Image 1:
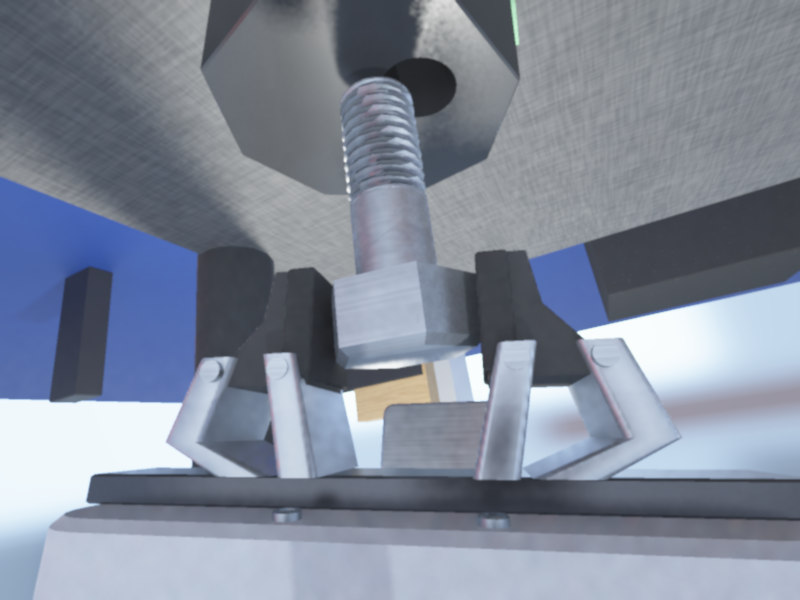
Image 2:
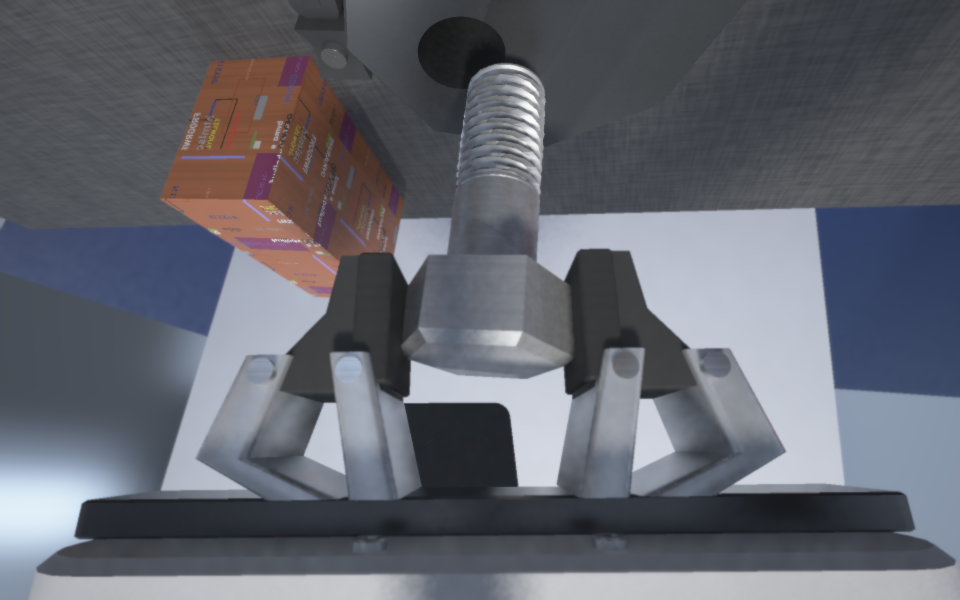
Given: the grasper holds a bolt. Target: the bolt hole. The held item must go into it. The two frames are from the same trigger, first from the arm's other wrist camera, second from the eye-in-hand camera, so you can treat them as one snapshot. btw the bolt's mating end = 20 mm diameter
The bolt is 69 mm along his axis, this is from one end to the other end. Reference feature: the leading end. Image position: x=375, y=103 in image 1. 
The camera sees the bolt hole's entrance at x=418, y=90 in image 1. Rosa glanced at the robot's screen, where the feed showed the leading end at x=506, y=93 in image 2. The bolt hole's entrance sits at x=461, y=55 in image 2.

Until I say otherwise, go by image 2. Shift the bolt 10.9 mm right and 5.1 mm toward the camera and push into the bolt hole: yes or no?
No. That move goes the wrong way. Tilt the bolt's tail end 6 deg right, pivoting on its leading end. Move the bolt 10.9 mm left and 5.1 mm toward the camera. Then slide it straight in.
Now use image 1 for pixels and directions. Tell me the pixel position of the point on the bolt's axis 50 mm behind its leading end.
x=397, y=278
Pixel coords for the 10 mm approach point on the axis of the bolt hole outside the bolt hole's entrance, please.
x=419, y=119
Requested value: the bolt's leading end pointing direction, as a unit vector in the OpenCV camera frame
[-0.12, -0.96, 0.27]
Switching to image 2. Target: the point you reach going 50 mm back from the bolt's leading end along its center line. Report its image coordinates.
x=490, y=275
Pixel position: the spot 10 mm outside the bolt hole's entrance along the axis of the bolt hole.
x=461, y=88
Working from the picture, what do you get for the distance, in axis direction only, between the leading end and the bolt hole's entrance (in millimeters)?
7.0 mm
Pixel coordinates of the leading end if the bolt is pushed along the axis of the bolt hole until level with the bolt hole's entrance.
x=505, y=71
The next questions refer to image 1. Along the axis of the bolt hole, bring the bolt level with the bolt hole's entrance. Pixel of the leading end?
x=375, y=82
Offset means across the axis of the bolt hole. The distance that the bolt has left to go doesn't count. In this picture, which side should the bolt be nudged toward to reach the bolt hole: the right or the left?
It should be nudged toward the right.
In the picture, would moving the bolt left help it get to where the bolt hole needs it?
No
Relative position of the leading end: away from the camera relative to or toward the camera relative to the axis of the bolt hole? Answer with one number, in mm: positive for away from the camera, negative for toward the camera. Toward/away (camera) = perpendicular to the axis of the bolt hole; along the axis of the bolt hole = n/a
-2.9
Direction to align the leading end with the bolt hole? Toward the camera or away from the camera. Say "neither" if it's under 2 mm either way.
Away
